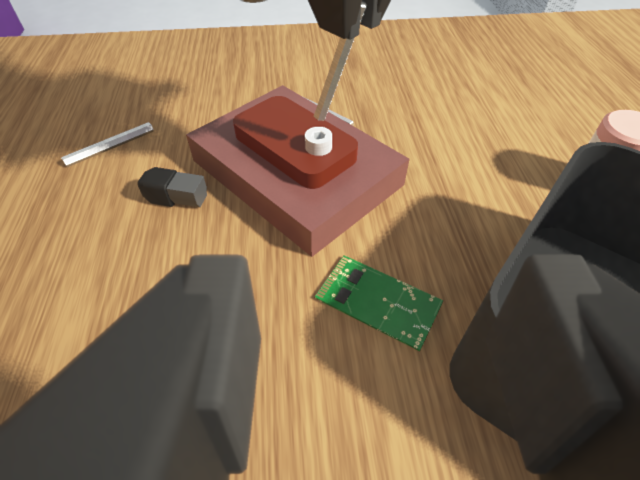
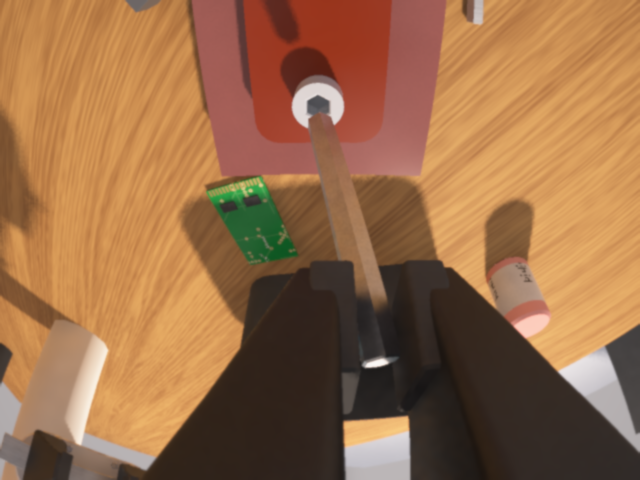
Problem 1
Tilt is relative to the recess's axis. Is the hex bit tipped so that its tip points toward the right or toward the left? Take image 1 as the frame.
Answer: Its tip points toward the left.

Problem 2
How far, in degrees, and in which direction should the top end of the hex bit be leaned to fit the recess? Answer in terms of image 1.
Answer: 16° to the left

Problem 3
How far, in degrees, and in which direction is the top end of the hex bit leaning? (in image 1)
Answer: 16° to the right

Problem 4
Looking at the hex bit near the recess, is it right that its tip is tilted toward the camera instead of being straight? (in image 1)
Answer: No

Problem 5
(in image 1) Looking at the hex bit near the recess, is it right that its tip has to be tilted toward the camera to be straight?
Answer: Yes
